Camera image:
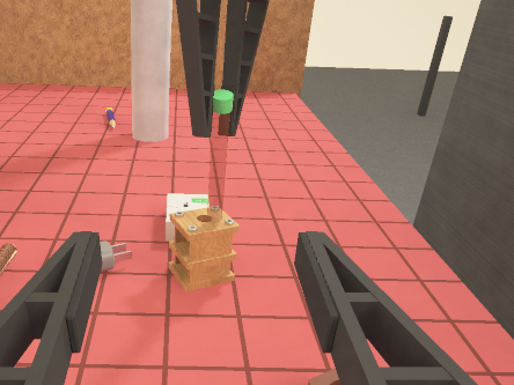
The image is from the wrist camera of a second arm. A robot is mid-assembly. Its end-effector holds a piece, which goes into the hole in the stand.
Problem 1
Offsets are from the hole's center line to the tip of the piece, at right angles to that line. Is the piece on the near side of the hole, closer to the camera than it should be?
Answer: Yes
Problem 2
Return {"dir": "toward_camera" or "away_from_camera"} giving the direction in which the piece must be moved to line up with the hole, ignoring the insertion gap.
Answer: {"dir": "away_from_camera"}
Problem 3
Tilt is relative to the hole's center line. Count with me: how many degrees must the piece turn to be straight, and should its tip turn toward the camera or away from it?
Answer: 14.1 degrees, toward the camera.
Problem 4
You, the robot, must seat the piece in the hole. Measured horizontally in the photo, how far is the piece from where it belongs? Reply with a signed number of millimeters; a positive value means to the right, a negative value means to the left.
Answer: +6.8 mm
